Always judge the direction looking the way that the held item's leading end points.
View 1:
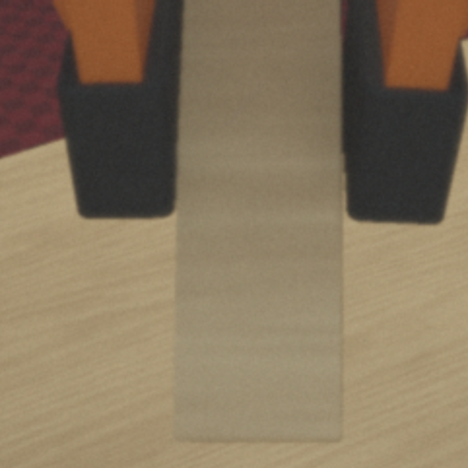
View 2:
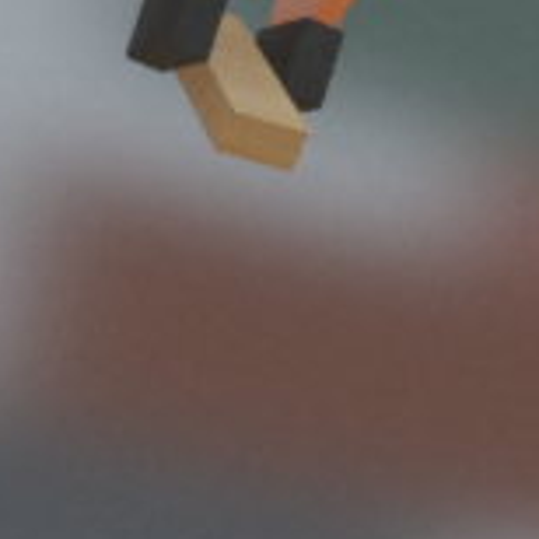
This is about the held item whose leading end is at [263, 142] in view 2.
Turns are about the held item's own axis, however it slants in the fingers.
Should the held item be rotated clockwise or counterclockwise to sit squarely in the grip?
Counterclockwise

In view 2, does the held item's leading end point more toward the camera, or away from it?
Toward

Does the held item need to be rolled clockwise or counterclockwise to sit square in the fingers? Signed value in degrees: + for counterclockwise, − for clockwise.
6
